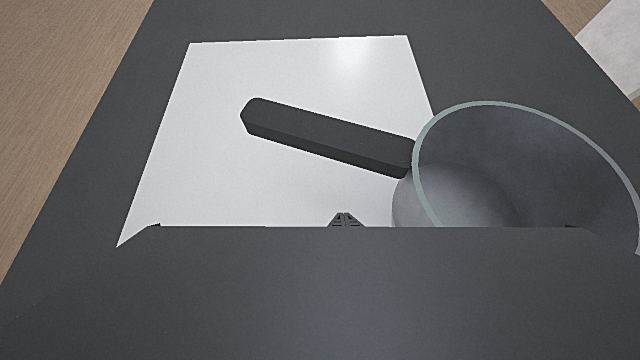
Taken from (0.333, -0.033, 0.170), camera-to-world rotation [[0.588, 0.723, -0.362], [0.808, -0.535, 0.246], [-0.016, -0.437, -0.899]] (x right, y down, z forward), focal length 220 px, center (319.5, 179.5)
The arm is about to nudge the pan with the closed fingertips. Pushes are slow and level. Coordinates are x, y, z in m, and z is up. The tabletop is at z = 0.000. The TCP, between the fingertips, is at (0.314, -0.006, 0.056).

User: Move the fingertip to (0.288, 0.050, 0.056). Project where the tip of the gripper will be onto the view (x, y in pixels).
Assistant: (386, 137)

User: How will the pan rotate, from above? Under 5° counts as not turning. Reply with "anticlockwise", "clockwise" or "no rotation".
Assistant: clockwise

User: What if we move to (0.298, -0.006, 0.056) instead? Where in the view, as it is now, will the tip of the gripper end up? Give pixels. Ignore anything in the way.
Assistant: (325, 198)

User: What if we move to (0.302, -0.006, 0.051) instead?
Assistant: (329, 206)

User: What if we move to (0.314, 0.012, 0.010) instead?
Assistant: (357, 223)

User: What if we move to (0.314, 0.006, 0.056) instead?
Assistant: (360, 207)

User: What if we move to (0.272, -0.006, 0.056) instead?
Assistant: (299, 166)

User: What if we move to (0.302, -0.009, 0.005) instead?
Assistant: (324, 229)

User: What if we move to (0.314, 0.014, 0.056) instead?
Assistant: (371, 199)

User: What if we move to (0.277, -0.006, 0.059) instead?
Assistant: (303, 169)
